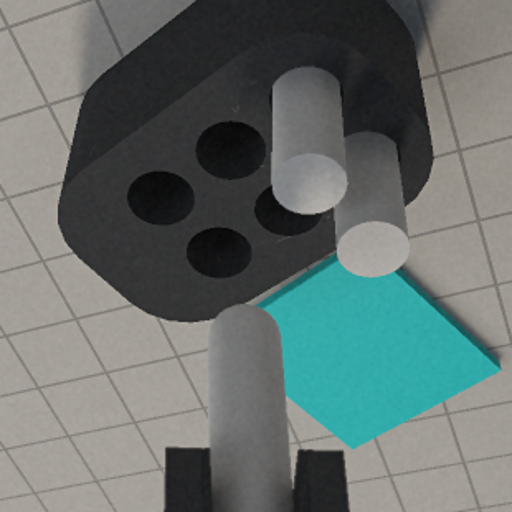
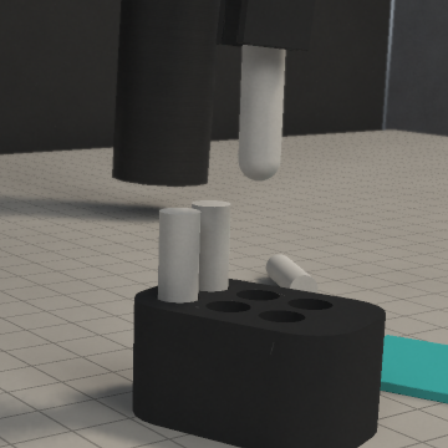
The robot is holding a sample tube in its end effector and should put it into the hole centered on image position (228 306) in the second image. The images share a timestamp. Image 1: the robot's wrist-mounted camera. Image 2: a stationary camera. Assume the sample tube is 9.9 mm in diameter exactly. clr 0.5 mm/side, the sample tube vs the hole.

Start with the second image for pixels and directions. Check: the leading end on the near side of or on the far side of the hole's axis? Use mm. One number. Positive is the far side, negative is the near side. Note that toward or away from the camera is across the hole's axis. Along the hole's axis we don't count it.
5.0
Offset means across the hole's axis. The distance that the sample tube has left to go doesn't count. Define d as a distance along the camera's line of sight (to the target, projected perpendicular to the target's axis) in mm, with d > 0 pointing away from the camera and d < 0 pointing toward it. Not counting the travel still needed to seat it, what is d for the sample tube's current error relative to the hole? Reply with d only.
5.0
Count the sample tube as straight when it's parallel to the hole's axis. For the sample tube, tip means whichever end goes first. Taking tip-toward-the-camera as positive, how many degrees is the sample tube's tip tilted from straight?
3 degrees
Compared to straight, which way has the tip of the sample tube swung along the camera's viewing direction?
Toward the camera
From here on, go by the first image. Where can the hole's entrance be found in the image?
[230, 150]
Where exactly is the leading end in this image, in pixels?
[243, 316]
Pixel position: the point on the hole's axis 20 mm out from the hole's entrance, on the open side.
[226, 231]
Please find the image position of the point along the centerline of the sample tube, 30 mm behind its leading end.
[250, 487]
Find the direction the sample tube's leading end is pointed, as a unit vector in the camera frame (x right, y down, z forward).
[0.06, -0.67, 0.74]
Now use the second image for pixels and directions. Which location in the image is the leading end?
[258, 180]
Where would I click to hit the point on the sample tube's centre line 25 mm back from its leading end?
[262, 71]
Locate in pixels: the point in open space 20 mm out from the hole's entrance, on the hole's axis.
[231, 223]
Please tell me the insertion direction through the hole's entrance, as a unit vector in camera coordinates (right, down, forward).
[-0.02, 0.97, 0.26]
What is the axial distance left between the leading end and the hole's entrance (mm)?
29.4 mm
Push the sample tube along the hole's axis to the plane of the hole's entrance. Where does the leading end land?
[253, 302]
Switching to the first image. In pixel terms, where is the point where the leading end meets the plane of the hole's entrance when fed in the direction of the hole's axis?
[247, 189]
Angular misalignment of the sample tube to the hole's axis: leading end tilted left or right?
Left
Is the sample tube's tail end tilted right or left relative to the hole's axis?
Right
